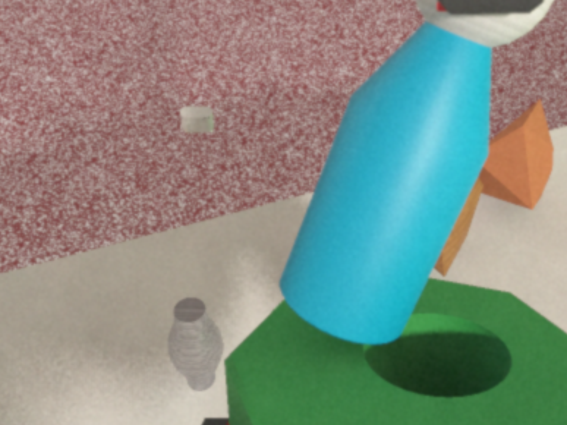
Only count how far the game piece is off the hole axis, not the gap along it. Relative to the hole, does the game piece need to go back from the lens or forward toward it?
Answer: Forward toward the lens, 7.0 mm.

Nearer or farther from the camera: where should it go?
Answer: nearer

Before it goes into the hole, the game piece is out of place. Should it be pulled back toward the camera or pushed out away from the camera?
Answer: Pulled back

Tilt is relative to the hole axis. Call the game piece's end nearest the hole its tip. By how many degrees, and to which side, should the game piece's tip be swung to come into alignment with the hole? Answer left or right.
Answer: 20 degrees, right

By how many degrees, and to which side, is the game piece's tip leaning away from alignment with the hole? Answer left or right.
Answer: 20 degrees, left

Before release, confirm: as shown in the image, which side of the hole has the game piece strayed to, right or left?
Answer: Left

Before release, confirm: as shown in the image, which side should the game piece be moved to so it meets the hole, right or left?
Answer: Right

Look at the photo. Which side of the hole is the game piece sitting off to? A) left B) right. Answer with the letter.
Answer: A
